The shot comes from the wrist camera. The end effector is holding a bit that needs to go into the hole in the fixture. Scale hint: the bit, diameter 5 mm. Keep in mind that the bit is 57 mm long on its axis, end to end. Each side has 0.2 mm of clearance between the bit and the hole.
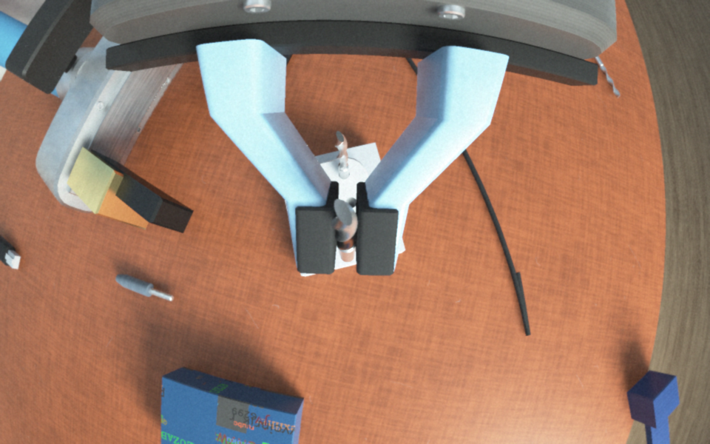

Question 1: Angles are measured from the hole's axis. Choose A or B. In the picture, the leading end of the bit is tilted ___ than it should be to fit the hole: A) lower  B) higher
A
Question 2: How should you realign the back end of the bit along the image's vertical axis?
Tilt it down
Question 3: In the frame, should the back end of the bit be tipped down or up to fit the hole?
down
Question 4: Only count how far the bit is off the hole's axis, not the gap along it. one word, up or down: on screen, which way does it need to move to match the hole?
up
